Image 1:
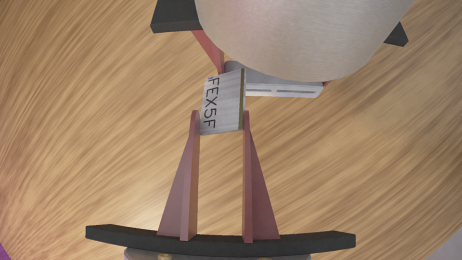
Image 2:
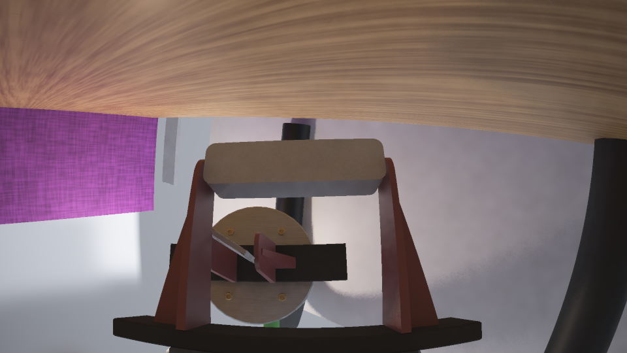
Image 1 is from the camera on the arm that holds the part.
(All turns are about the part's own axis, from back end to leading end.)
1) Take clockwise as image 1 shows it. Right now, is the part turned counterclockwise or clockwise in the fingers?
Counterclockwise
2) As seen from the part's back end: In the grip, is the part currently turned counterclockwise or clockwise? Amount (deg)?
Counterclockwise, 30°
